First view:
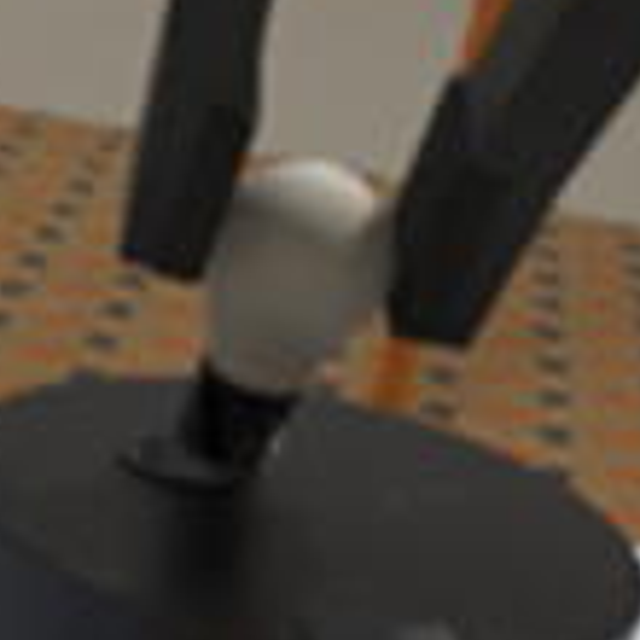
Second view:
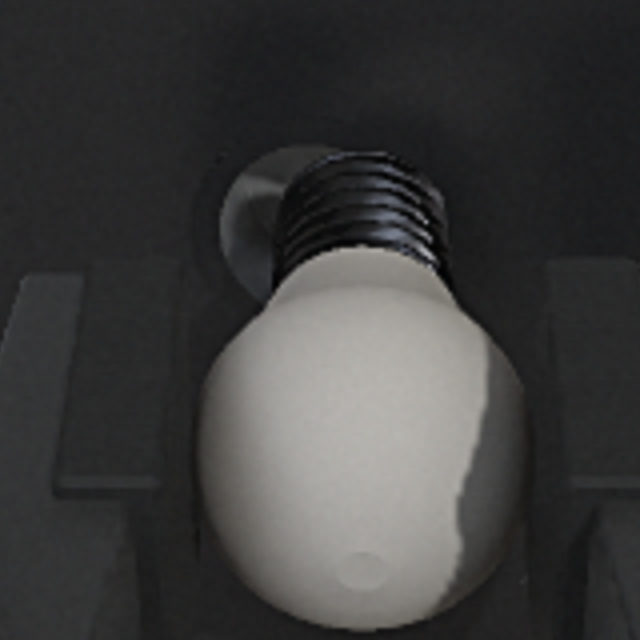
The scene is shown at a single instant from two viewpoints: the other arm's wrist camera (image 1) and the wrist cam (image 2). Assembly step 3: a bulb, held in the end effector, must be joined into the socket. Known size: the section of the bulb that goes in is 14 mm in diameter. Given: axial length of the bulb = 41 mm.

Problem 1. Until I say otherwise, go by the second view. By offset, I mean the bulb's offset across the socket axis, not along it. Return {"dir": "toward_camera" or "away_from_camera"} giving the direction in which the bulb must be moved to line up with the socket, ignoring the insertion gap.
{"dir": "away_from_camera"}

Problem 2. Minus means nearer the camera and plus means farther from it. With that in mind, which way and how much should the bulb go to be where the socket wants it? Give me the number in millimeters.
+3.2 mm

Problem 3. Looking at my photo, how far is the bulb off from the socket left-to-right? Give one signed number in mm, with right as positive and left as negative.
+3.5 mm

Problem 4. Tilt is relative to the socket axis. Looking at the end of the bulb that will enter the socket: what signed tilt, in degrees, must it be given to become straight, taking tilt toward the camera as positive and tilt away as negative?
-13°

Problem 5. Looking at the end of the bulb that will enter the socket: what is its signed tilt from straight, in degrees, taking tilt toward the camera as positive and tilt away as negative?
13°

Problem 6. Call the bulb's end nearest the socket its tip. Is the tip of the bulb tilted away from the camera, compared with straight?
No

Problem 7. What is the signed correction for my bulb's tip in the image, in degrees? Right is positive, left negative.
10°
